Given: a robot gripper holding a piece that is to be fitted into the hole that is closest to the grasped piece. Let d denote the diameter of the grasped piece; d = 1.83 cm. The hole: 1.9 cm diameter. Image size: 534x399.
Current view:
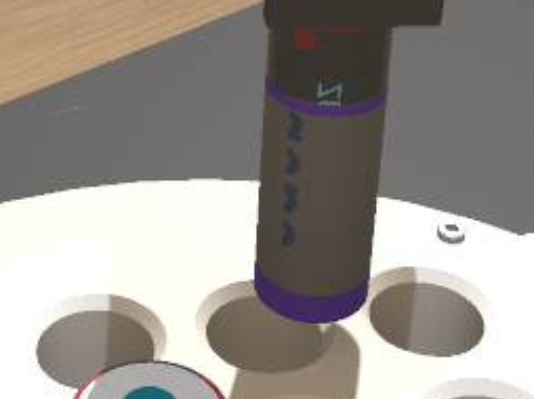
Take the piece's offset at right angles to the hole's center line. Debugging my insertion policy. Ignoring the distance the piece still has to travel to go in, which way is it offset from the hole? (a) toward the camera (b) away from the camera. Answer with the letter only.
b
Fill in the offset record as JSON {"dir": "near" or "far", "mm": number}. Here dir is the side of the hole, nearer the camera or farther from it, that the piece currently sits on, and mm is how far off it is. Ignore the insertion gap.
{"dir": "far", "mm": 1.5}
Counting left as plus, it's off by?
-6.9 mm
